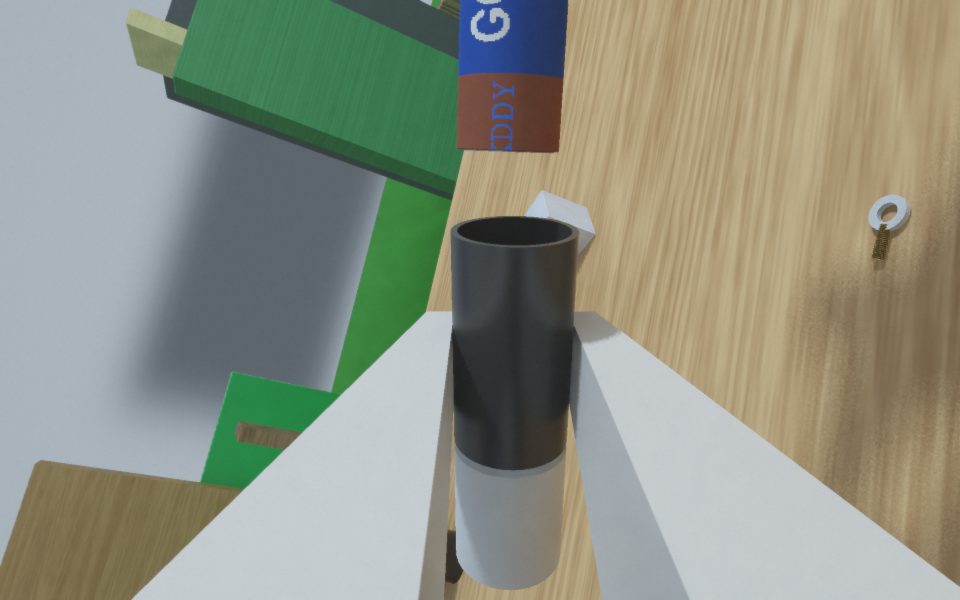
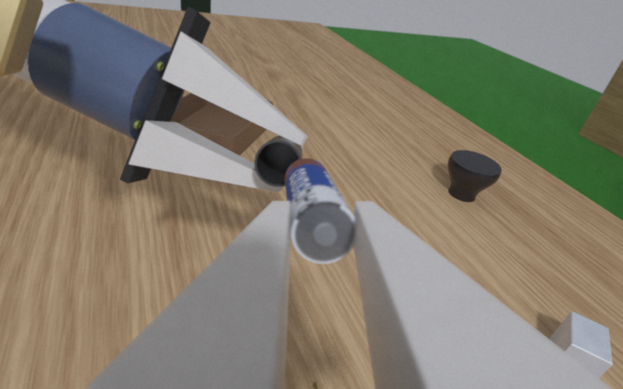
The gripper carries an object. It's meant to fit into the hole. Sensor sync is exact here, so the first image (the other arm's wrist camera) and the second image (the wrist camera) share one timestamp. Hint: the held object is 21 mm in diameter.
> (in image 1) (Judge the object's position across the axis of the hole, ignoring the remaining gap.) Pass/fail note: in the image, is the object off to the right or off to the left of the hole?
Off to the left

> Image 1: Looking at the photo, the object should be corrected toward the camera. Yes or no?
Yes

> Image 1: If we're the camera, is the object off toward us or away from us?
away from us

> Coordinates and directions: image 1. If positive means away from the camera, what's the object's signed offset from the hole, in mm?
+15.7 mm

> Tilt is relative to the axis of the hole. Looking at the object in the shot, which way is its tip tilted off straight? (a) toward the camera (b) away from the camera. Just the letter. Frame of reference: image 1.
a

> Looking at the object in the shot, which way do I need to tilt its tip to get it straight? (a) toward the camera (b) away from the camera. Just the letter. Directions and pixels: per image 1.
b

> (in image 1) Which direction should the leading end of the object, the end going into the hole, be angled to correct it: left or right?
right

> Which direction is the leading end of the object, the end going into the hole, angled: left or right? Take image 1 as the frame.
left

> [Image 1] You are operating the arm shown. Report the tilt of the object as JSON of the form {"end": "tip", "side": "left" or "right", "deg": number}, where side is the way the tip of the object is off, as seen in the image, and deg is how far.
{"end": "tip", "side": "left", "deg": 2}
